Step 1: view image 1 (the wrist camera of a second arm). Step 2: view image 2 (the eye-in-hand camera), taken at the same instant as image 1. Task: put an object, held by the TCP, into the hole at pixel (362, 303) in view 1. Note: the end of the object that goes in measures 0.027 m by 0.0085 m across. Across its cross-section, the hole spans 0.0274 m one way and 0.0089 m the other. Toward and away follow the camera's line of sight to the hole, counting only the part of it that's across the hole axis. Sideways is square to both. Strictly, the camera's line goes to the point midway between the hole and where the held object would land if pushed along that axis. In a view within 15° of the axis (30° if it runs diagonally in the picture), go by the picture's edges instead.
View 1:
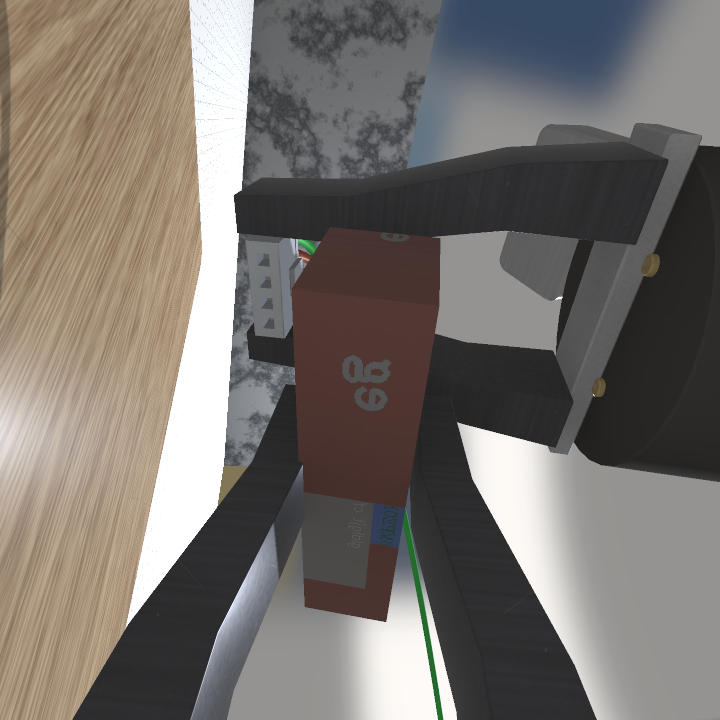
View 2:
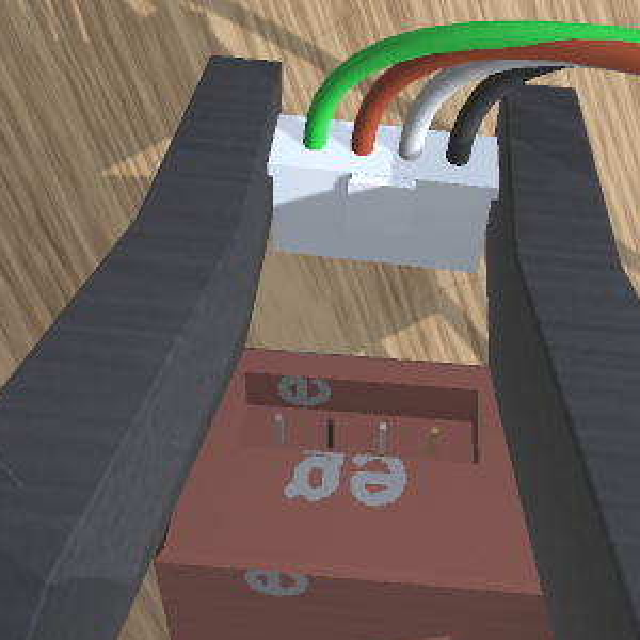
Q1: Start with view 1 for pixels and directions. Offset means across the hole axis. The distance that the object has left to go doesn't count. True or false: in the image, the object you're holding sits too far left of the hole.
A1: True
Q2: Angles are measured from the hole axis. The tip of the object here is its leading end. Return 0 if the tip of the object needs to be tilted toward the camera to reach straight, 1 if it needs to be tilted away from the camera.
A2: 1
